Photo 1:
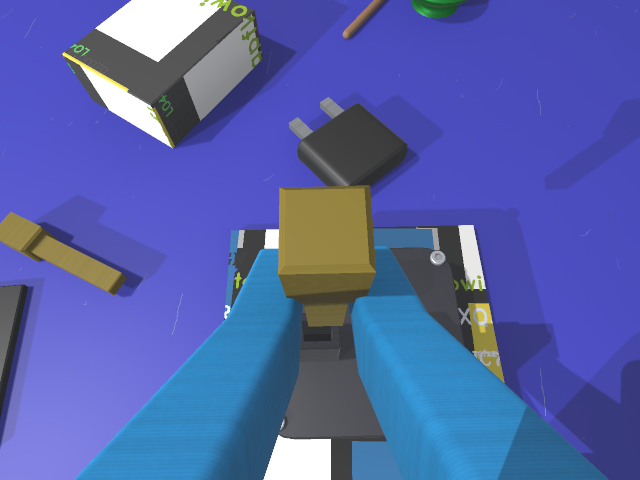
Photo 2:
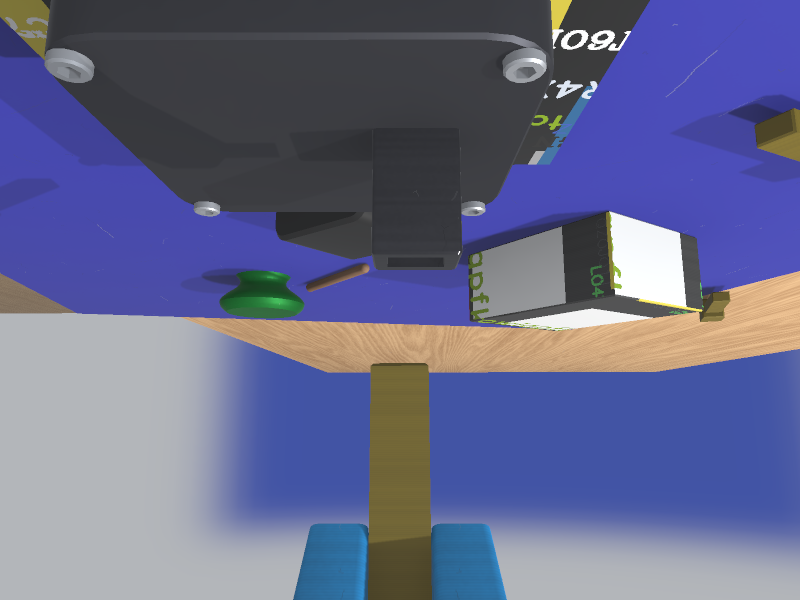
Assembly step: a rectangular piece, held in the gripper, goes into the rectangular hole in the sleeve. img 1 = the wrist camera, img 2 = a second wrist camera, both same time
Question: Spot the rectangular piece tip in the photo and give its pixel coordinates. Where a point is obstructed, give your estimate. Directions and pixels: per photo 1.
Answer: (325, 315)

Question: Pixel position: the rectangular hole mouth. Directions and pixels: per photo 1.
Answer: (316, 330)

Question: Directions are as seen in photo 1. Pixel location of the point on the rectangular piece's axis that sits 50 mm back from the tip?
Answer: (325, 260)

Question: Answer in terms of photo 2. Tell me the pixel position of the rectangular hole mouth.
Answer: (416, 262)

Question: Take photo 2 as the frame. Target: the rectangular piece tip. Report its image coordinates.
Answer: (399, 365)

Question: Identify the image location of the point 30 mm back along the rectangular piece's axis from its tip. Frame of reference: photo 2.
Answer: (399, 551)

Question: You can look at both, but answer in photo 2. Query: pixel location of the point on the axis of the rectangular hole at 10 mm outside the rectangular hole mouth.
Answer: (416, 317)

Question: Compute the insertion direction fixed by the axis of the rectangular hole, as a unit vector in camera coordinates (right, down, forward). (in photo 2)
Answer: [0.00, -0.98, 0.18]

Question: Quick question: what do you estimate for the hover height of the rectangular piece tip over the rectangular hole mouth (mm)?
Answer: 18.4 mm

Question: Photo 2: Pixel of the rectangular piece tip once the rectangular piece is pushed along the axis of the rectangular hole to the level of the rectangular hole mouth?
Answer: (399, 262)

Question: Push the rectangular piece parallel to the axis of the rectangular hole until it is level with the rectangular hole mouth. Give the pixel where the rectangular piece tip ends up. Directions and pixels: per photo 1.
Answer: (325, 330)

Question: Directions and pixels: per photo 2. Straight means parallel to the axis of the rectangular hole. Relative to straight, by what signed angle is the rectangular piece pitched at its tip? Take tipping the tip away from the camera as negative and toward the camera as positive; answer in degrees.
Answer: -4.3°

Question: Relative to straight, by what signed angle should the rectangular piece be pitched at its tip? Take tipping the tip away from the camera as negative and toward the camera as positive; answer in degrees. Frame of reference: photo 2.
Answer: +4.3°

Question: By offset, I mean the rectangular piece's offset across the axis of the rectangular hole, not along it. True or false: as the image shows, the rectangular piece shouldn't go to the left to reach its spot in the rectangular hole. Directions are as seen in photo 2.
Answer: True

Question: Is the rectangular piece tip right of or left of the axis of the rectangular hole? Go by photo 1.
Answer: Right

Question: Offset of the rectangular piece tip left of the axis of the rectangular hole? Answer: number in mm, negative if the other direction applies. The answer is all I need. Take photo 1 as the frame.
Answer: -3.0
